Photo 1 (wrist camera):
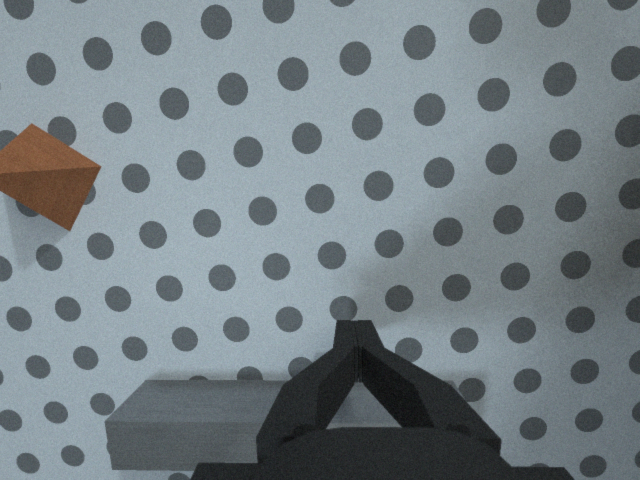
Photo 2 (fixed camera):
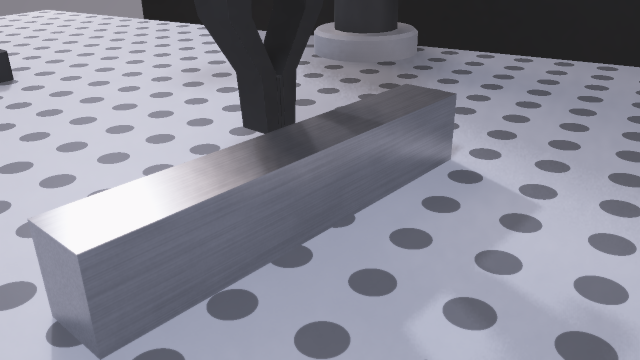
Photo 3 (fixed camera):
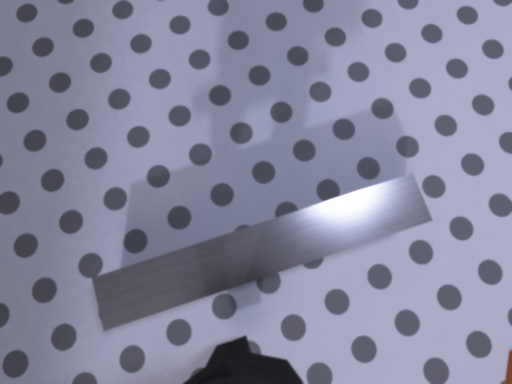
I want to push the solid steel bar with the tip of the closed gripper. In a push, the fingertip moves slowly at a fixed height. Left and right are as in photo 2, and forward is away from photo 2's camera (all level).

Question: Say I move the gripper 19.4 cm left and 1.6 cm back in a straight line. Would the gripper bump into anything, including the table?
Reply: No.
